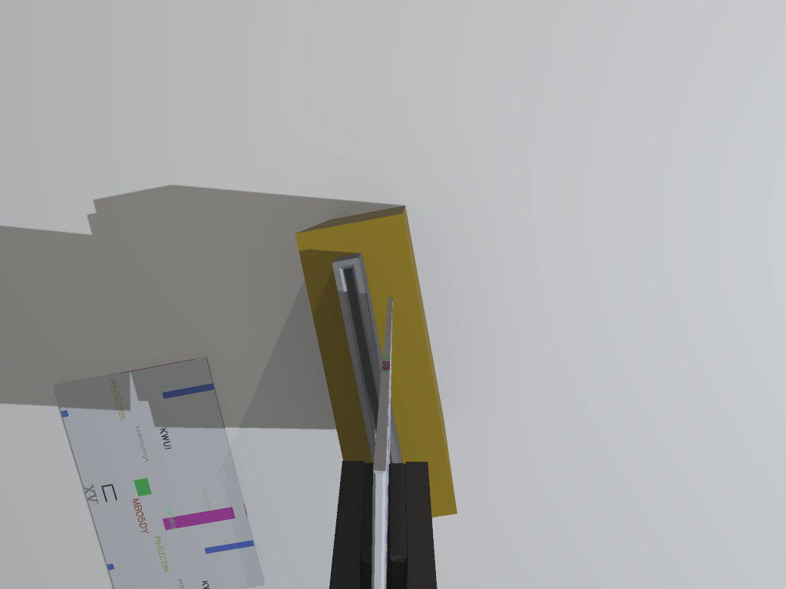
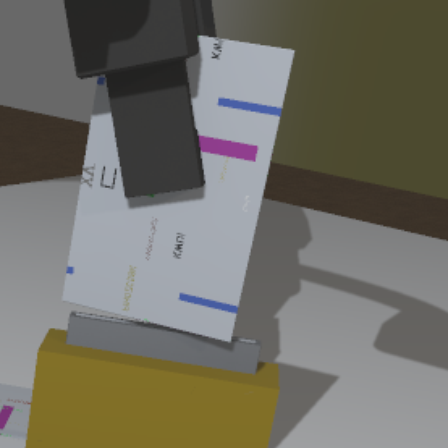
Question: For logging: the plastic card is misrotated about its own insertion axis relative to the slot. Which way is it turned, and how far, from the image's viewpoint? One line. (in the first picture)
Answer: clockwise 11 degrees
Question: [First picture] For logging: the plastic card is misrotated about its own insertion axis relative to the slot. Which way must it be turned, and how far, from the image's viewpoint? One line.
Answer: counterclockwise 11 degrees
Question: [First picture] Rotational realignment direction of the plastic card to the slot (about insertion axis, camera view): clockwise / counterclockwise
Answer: counterclockwise
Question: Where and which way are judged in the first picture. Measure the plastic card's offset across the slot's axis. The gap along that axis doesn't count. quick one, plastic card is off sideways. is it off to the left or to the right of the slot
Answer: to the right
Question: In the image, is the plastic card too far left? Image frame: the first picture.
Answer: No
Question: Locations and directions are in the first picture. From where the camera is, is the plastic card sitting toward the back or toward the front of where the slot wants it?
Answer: back
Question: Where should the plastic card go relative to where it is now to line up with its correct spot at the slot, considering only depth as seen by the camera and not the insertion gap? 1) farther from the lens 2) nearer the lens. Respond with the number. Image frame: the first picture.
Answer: 2
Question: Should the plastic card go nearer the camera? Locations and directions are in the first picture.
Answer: Yes
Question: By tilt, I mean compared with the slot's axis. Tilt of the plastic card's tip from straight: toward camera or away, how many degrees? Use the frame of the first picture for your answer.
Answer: Away, 2°
